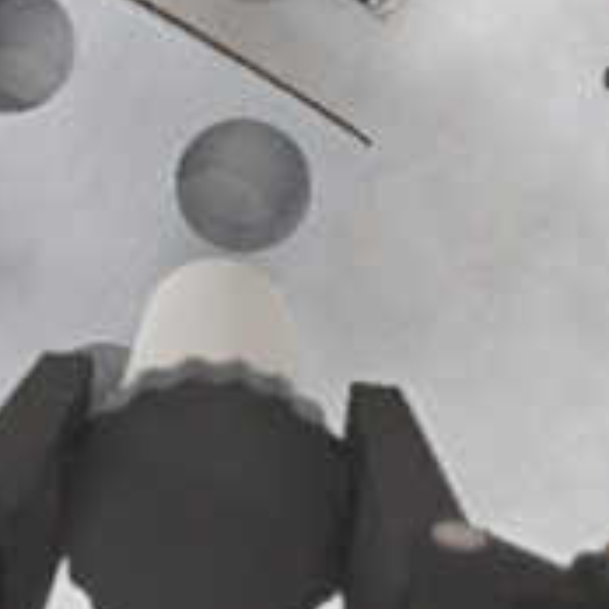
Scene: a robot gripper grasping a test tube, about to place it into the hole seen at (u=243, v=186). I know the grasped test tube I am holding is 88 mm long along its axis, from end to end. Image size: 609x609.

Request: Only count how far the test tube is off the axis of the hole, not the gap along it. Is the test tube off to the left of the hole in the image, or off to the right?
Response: It's off to the left.

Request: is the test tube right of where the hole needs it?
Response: no

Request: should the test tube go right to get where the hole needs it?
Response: yes

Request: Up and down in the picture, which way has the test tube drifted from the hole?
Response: Down
